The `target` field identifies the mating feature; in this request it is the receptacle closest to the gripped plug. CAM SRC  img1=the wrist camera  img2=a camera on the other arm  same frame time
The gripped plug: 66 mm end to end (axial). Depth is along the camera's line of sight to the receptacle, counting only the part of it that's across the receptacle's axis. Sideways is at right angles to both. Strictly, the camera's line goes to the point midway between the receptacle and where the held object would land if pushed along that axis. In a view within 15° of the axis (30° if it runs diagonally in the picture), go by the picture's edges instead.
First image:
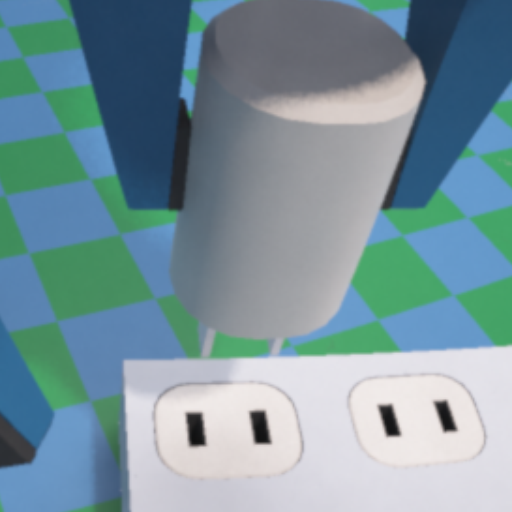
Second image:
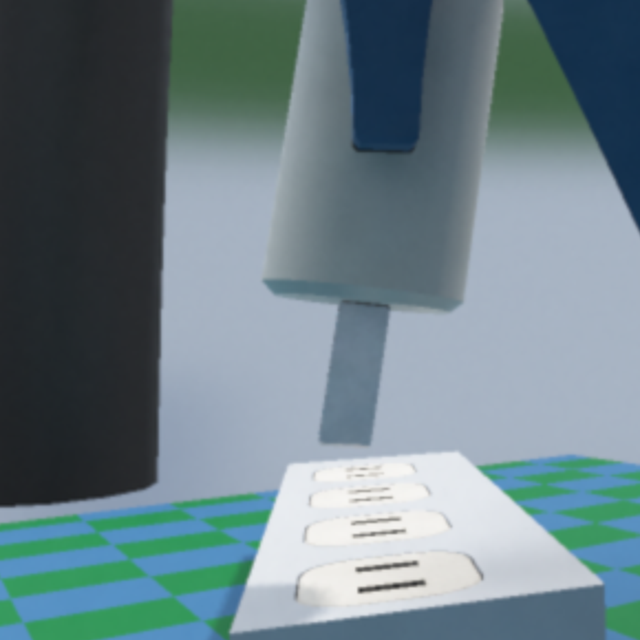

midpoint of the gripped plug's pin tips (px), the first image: [237, 342]
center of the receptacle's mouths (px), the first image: [228, 428]
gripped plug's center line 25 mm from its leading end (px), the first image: [262, 255]
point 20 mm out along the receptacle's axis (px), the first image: [244, 362]
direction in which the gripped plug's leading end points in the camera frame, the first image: [-0.01, 0.69, 0.72]
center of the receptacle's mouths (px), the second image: [389, 576]
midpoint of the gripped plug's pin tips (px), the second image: [343, 442]
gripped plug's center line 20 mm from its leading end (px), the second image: [365, 296]
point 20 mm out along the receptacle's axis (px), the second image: [389, 428]
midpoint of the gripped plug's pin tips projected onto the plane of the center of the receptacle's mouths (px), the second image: [343, 581]
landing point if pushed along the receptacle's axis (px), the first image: [223, 404]

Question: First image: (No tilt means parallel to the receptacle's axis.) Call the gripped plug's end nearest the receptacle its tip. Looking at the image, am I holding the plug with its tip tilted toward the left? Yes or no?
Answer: Yes

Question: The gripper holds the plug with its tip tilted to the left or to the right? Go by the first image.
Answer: The tip is tilted to the left.

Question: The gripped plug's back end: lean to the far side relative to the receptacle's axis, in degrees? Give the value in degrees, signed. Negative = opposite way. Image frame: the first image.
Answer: -7

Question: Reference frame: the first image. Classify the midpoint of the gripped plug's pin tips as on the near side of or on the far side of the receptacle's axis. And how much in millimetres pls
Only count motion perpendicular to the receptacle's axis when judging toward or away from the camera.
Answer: far side, 5.6 mm

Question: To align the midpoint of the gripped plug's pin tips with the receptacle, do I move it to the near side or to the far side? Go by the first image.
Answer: near side

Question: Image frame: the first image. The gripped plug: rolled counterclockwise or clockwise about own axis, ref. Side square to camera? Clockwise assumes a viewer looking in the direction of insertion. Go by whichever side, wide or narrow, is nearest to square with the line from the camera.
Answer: counterclockwise
